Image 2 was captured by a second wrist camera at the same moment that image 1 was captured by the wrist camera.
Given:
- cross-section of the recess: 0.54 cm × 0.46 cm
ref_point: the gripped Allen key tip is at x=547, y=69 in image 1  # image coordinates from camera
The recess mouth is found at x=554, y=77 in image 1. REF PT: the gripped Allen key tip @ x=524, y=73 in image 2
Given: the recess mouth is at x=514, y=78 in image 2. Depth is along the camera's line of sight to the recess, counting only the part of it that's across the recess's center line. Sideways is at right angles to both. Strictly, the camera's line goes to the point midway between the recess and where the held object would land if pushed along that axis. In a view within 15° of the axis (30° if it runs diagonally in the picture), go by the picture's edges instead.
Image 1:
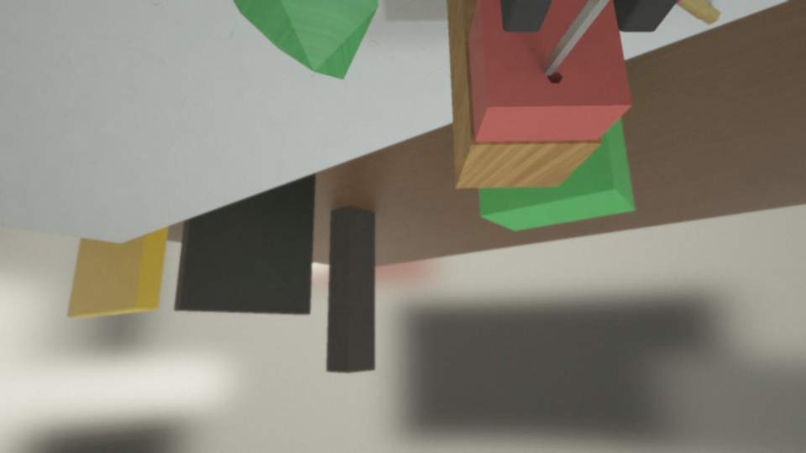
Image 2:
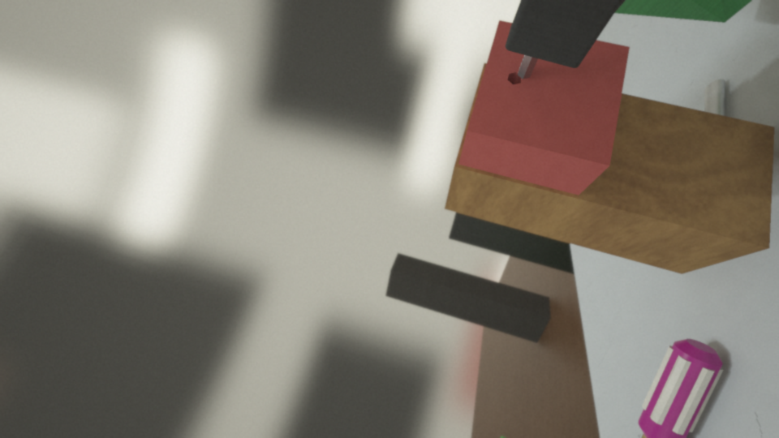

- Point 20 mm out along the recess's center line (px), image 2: x=530, y=36
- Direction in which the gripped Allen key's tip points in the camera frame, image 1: [-0.12, 0.24, 0.96]
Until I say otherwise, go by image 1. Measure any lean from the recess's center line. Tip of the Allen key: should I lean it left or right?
Right.
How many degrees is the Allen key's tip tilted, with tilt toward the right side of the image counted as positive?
-5.9°
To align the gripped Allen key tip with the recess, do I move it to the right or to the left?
Right
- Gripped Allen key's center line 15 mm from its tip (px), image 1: x=568, y=40
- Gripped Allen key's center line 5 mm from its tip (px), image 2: x=527, y=65
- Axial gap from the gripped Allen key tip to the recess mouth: 0.4 mm
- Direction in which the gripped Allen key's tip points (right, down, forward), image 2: [0.09, 0.21, 0.97]
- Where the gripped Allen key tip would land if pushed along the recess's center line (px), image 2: x=524, y=74
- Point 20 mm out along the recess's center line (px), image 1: x=578, y=36
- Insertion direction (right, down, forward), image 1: [0.00, 0.25, 0.97]
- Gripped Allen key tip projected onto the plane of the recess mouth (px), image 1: x=546, y=70
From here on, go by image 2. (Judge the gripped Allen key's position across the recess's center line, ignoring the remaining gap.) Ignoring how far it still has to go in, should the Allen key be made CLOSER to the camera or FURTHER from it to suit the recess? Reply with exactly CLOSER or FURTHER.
CLOSER
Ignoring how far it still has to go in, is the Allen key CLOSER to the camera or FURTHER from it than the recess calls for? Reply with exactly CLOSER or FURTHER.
FURTHER
